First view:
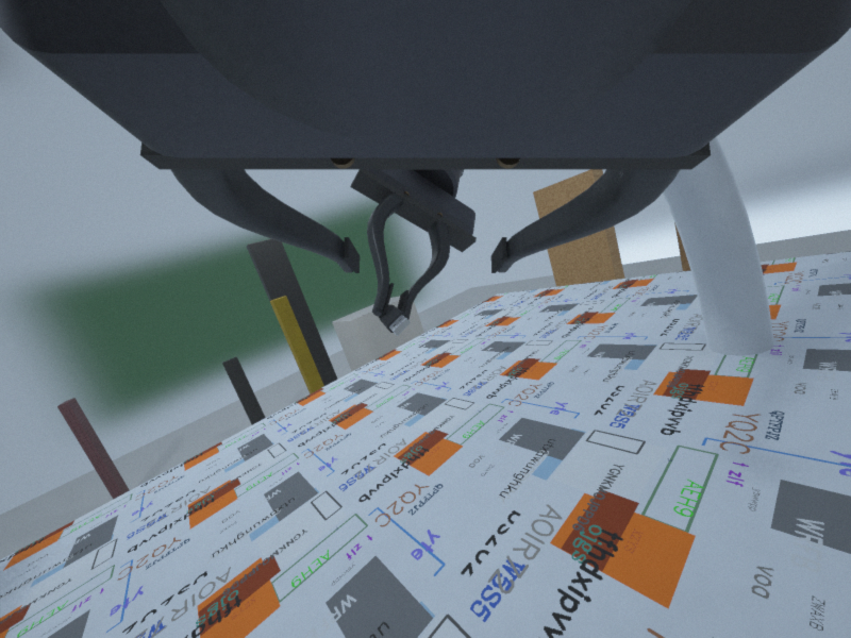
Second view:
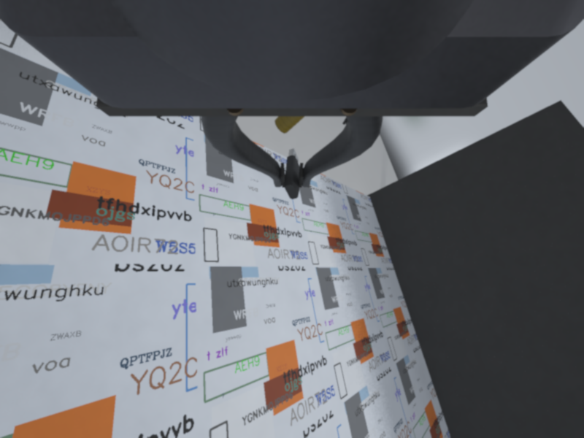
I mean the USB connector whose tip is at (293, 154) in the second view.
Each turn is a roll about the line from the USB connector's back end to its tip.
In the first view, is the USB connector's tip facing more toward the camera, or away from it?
toward
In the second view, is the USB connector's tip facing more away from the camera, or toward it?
away
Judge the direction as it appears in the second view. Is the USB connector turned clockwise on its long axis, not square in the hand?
no
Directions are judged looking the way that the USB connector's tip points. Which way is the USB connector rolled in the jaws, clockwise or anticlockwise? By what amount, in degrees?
21° anticlockwise
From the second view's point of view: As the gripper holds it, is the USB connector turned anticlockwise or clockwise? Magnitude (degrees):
21° anticlockwise
